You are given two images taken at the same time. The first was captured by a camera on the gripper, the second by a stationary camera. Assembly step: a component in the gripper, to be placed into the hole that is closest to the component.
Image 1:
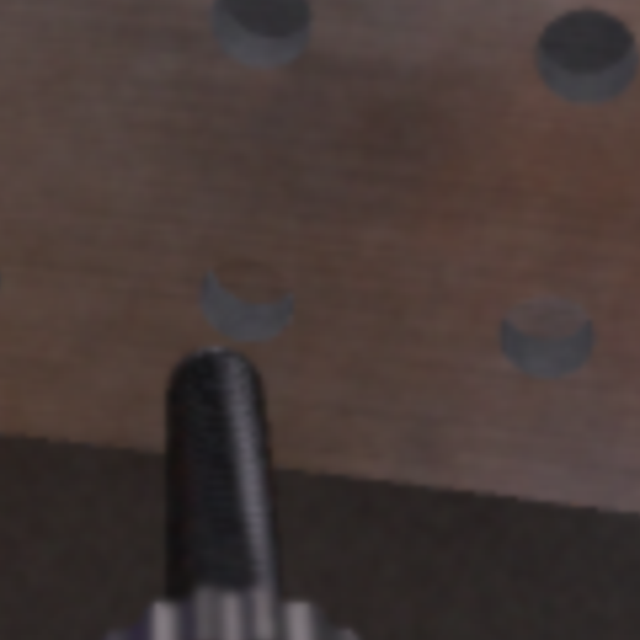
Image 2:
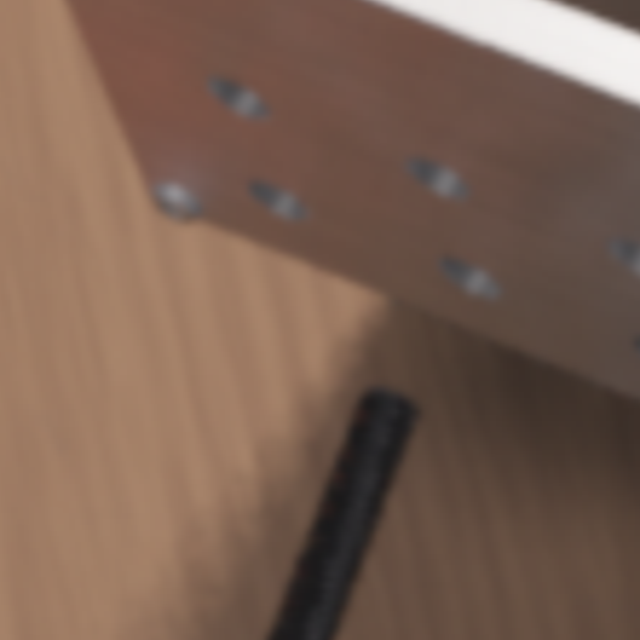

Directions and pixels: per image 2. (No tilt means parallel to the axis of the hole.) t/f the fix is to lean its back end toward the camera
false
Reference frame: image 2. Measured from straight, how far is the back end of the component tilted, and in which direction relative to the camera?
9°, toward the camera
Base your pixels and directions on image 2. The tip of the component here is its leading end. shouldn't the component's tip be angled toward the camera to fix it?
yes
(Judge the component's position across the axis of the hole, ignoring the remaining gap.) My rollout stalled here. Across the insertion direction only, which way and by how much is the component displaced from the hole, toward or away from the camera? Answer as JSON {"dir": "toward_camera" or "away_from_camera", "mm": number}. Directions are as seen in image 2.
{"dir": "toward_camera", "mm": 3}
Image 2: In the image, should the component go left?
No
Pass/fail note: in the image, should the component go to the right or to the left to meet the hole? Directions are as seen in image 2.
To the right
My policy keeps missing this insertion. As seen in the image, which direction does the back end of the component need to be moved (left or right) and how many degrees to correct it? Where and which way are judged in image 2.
Left, 8 degrees
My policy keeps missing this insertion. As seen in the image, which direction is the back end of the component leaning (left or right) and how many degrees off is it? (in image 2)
Right, 8 degrees
